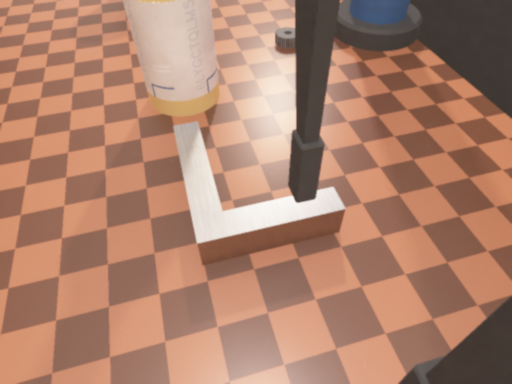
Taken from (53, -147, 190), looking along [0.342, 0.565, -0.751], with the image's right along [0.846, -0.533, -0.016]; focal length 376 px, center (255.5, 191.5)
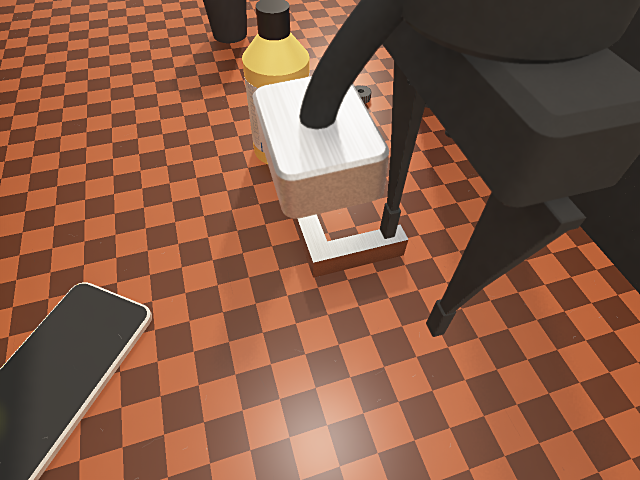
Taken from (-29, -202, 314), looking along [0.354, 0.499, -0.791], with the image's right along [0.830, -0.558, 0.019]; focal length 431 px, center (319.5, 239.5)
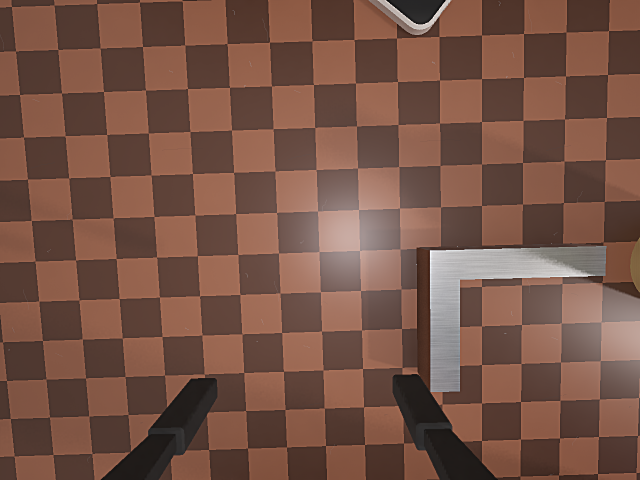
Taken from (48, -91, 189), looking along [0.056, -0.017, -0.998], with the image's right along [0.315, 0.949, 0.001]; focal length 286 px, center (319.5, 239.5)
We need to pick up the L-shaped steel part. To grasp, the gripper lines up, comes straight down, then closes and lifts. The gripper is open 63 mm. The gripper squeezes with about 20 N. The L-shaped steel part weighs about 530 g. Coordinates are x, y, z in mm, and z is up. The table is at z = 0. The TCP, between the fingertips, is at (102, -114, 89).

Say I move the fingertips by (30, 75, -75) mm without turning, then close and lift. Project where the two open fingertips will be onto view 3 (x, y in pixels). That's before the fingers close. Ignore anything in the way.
(390, 326) and (491, 324)

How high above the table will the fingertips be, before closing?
14 mm

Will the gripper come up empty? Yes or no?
No
